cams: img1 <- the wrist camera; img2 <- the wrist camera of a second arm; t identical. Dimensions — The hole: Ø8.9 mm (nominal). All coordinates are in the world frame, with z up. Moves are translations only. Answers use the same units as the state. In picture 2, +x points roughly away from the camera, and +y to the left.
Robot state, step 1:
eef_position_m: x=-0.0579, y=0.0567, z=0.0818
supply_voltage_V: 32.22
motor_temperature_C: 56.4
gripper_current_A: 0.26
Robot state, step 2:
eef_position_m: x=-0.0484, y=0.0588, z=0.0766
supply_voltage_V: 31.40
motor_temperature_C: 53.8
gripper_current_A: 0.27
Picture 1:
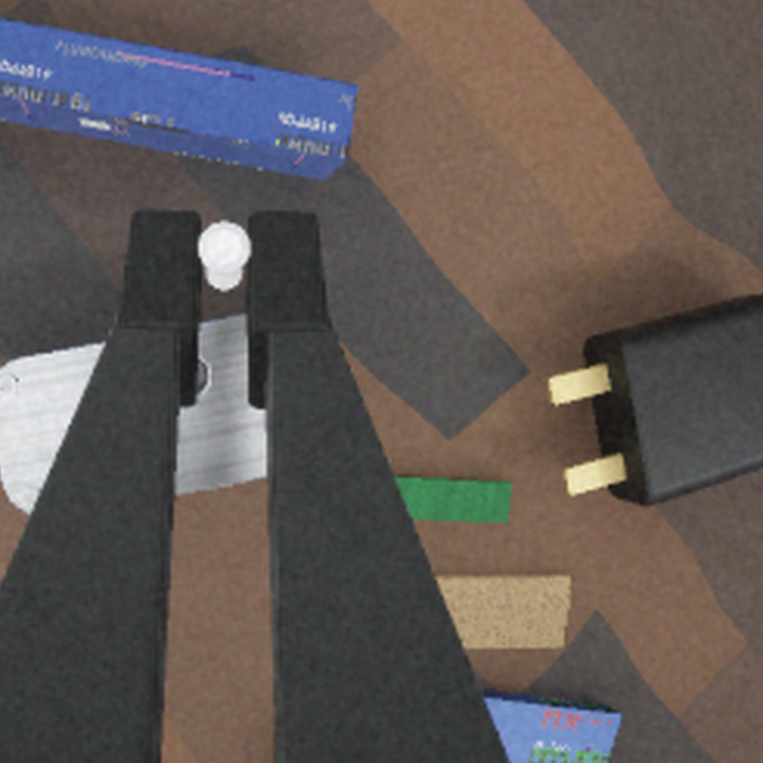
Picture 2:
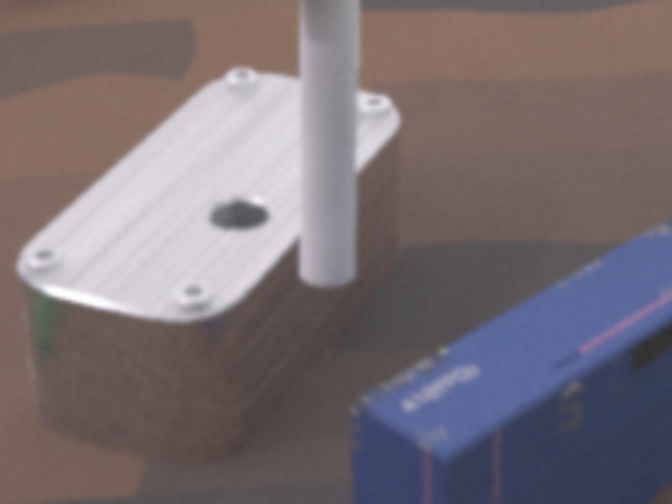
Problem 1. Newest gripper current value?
0.27 A
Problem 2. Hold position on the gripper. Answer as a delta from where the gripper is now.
x=0.0000, y=0.0000, z=0.0000
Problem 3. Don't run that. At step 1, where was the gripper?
x=-0.0579, y=0.0567, z=0.0818
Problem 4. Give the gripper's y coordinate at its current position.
0.0588 m
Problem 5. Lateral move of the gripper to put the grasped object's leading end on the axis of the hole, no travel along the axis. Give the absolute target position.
x=-0.0287, y=0.0712, z=0.0766
